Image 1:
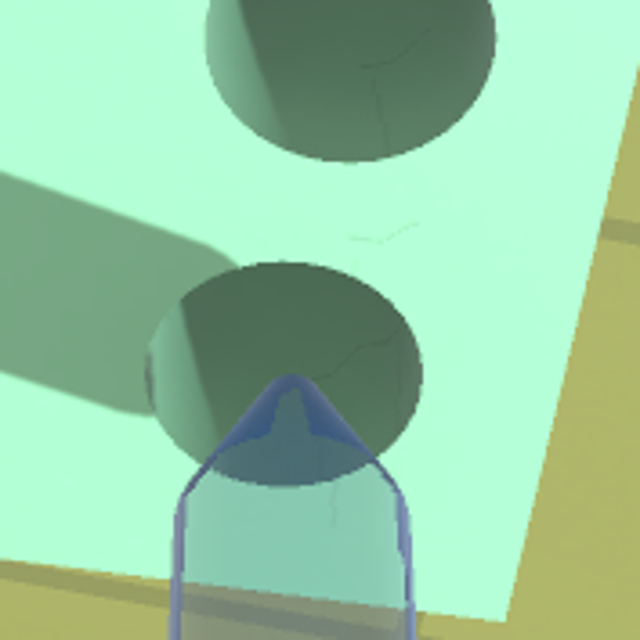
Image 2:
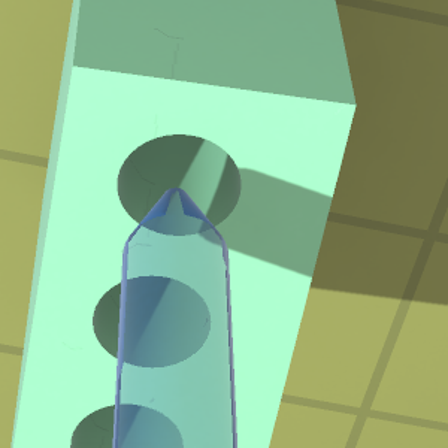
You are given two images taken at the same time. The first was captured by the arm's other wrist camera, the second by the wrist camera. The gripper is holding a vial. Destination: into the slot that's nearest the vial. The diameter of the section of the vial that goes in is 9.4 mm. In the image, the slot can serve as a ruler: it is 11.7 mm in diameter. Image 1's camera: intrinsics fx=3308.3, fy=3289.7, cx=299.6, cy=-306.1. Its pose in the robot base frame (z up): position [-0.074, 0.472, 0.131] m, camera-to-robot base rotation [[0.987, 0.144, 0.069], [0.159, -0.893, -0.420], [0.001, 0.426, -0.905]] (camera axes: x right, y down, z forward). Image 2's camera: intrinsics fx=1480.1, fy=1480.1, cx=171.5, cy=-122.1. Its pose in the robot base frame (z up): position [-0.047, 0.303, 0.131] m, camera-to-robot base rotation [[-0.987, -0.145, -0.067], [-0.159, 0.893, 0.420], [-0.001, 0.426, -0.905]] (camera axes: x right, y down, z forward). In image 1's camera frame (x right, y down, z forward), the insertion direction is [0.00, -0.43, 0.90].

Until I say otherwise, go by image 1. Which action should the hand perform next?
It's lined up and straight, so slide it straight in.
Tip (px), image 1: [291, 397]
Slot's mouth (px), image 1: [284, 376]
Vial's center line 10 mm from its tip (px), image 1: [292, 555]
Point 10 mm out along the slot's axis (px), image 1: [283, 531]
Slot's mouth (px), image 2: [179, 186]
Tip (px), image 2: [175, 197]
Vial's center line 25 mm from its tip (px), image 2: [175, 396]
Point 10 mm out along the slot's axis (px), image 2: [179, 255]
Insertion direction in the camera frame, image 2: [0.00, -0.43, 0.90]
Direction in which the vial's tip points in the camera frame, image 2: [0.00, -0.43, 0.90]
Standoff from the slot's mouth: 2 mm
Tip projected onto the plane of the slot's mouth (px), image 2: [175, 187]
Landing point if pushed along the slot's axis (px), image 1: [291, 373]
